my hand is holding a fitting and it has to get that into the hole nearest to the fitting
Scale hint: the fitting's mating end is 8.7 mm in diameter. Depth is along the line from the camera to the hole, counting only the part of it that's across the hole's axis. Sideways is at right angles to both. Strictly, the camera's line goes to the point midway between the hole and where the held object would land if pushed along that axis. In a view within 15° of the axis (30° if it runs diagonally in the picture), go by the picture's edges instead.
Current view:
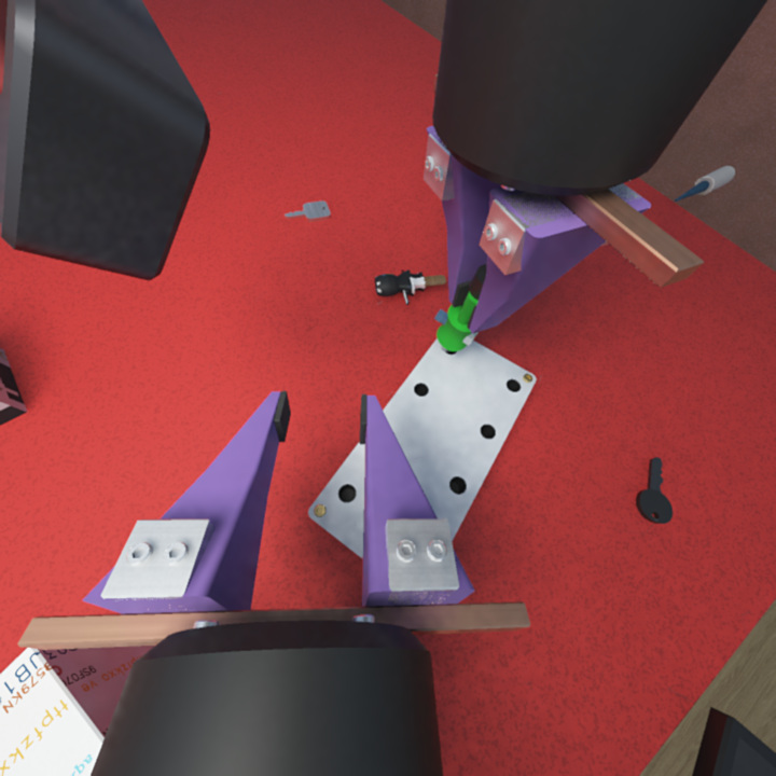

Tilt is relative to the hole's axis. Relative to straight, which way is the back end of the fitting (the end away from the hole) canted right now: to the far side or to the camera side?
Camera side

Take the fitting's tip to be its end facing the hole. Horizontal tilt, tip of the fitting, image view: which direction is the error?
Left

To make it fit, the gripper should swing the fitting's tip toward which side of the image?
Right

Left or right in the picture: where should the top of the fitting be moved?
Left

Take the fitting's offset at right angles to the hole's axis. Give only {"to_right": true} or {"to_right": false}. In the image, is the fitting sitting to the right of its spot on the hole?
{"to_right": false}

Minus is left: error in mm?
-3.2 mm
